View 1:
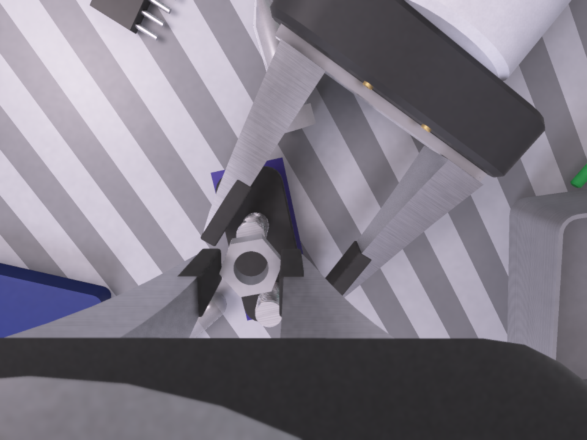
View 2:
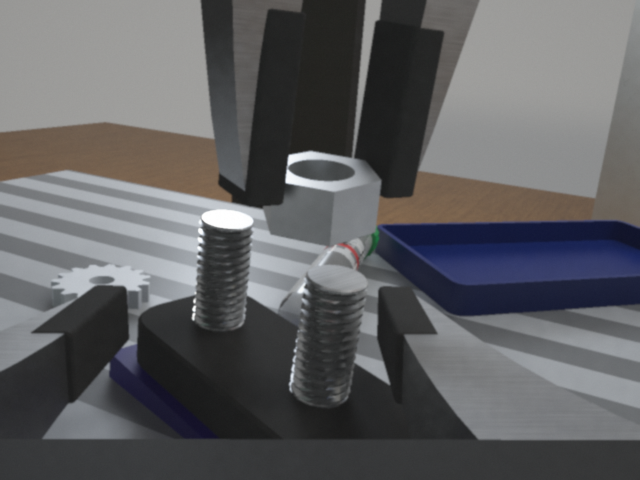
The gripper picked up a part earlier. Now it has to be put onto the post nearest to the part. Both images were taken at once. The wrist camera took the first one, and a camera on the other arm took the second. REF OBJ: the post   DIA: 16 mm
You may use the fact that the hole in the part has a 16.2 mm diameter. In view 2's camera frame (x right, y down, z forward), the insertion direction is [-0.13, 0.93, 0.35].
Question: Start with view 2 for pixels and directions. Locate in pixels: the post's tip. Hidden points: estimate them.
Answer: (337, 276)
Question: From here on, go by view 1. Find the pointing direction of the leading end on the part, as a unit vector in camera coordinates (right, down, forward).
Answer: [-0.10, -0.15, 0.98]
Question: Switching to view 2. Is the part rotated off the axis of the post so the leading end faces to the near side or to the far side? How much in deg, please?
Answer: far side, 4 degrees
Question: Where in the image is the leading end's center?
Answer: (317, 221)
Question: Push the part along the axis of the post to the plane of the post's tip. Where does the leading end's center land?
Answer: (312, 261)
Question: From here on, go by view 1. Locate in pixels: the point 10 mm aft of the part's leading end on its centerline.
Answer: (251, 266)
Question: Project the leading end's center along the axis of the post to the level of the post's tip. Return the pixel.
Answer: (253, 255)
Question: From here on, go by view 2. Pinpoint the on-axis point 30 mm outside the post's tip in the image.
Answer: (356, 157)
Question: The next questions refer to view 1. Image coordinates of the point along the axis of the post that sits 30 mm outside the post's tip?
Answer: (244, 251)
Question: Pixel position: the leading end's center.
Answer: (251, 260)
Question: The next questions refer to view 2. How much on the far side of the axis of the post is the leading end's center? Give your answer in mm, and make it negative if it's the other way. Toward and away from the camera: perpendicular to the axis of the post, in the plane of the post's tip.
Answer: 7.4
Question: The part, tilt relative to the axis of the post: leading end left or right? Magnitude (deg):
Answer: right, 3 degrees
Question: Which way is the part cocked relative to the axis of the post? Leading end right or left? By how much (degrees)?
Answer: right, 3 degrees
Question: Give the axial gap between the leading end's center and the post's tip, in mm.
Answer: 10.7 mm
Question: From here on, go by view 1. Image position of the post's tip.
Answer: (250, 236)
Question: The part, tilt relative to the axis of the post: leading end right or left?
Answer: left
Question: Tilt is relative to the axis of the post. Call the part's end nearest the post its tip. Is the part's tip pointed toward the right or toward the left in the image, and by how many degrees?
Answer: Toward the left, 5°
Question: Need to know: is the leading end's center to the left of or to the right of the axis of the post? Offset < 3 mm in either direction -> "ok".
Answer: ok
